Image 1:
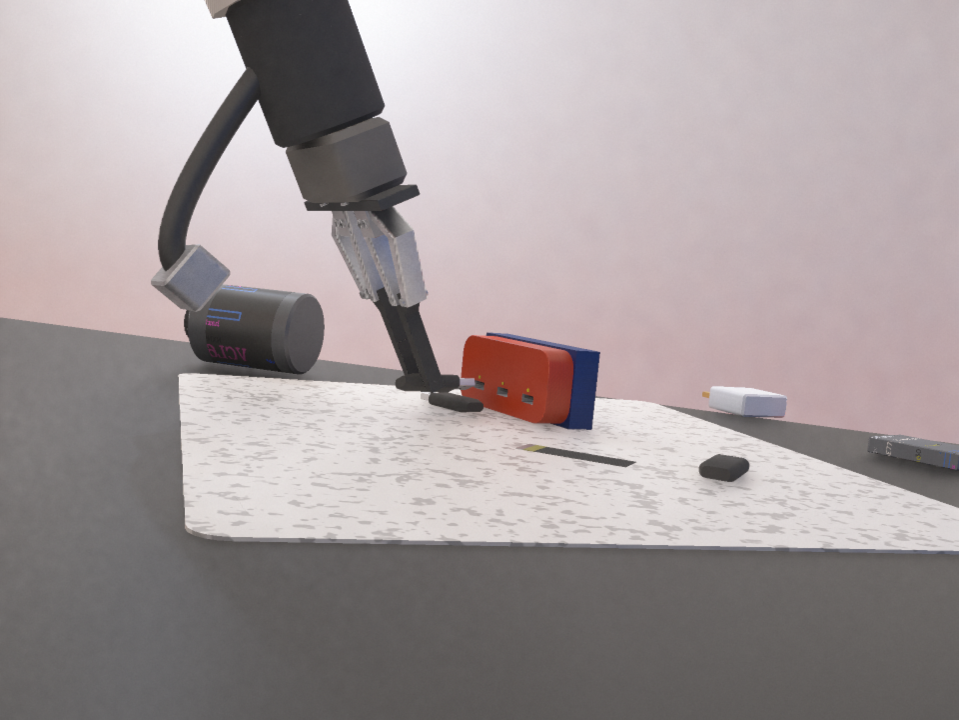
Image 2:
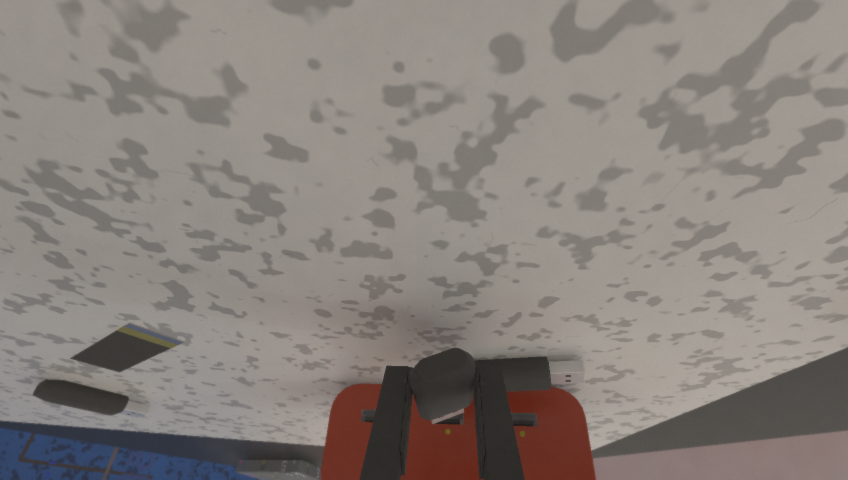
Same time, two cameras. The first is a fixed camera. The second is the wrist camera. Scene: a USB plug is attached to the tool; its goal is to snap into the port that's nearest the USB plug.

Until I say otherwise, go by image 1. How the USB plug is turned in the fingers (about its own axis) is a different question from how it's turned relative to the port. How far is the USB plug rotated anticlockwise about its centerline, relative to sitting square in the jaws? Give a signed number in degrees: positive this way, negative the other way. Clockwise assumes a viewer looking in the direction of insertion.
21

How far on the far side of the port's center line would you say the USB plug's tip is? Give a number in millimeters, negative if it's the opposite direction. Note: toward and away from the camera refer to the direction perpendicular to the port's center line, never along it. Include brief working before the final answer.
Image 1: leading end at (470, 384), port at (502, 391)
Image 2: leading end at (446, 412), port at (447, 417)
Let g be the gap along the axis, d the offset away from image 1's camera, and s the offset downward in image 1
s ≈ -4.1 mm
In image 1 it looks 19.8 mm out along the axis: 0.85 g + 0.52 d = 19.8
In image 2 it looks -0.4 mm across the axis (right is positive): 1.0 d - 0.03 s = -0.4
Solving: g = 23.6 mm, d = -0.5 mm
=> -0.5

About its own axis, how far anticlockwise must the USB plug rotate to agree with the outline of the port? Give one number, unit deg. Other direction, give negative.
-21
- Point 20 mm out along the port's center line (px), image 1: (474, 391)
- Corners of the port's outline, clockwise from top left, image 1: (497, 386), (508, 389), (507, 397), (496, 394)
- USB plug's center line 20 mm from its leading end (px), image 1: (441, 383)
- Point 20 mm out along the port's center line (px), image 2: (446, 403)
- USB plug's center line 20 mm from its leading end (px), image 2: (444, 394)
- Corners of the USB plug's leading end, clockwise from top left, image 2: (428, 411), (459, 400), (464, 412), (432, 424)
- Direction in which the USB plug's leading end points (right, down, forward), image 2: [0.07, 0.59, 0.80]
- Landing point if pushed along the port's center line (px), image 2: (447, 428)
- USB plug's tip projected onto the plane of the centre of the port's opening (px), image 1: (503, 385)

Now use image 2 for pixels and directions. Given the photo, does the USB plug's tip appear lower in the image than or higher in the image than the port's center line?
Lower

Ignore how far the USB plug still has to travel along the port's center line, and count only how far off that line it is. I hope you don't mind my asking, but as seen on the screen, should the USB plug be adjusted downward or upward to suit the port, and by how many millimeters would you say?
Upward, 4.1 mm
